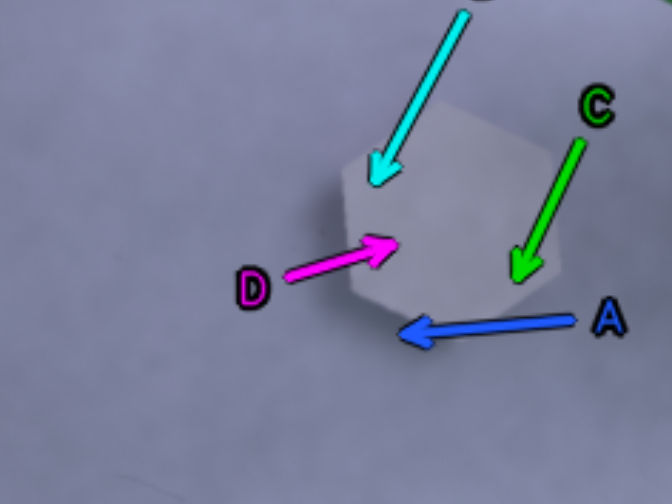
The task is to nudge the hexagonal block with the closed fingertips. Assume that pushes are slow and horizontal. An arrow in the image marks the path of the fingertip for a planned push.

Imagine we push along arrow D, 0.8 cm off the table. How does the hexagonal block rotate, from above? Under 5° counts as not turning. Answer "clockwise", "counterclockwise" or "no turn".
no turn
